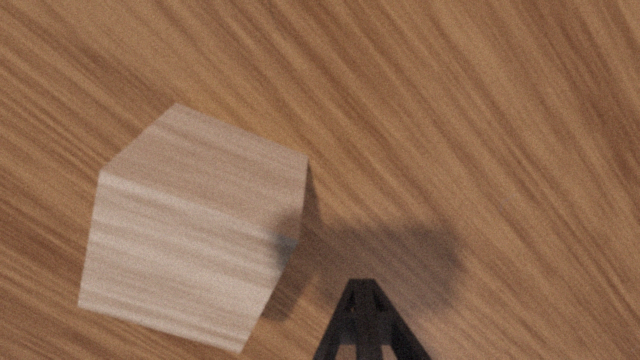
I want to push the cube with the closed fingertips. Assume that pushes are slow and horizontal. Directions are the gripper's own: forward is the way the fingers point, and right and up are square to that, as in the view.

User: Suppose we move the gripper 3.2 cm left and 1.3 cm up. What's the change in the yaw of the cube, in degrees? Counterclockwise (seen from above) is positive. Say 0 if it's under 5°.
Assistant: 0
